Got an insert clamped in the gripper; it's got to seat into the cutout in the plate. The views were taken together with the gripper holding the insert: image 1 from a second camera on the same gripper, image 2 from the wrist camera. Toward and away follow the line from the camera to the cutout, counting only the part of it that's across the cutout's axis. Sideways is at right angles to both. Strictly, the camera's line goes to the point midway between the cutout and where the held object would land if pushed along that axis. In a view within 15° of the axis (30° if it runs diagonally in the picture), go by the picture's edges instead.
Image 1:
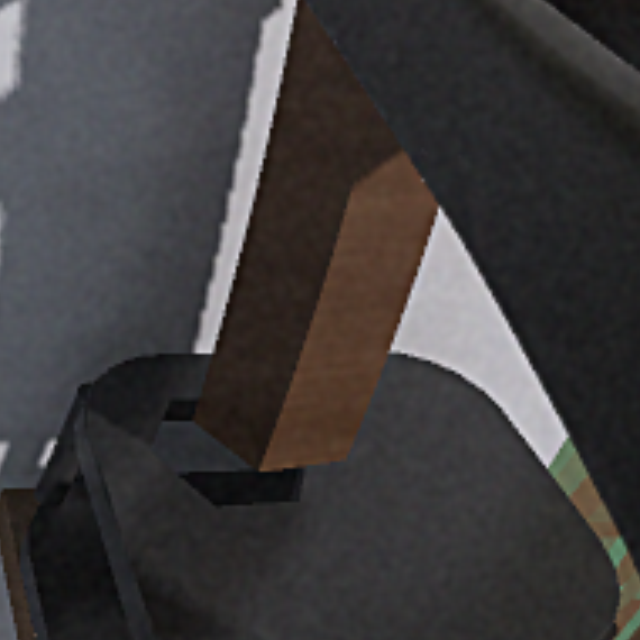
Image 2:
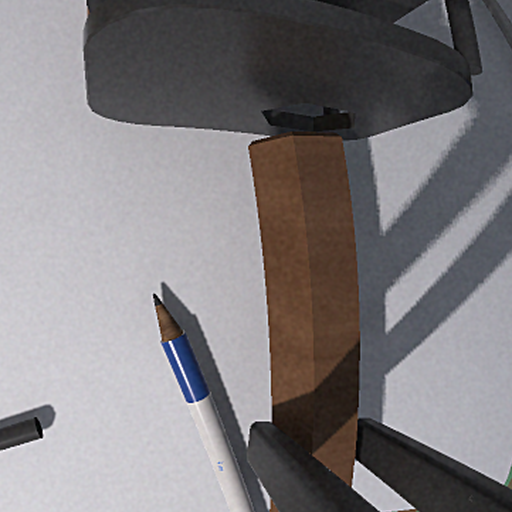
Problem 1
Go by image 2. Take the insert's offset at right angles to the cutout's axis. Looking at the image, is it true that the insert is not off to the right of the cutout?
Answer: Yes
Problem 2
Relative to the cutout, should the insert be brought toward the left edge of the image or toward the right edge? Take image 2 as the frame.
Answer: It should be brought toward the right edge.
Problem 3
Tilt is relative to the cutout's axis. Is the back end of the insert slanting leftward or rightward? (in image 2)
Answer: It slants rightward.
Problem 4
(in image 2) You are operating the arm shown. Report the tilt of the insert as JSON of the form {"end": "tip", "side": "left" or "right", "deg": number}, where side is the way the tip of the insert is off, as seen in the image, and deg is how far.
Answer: {"end": "tip", "side": "left", "deg": 7.8}
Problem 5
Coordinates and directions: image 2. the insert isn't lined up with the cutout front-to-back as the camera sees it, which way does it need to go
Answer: back, away from the camera
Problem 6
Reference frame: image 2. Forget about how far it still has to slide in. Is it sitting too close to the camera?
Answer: Yes
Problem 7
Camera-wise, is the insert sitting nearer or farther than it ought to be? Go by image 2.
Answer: nearer
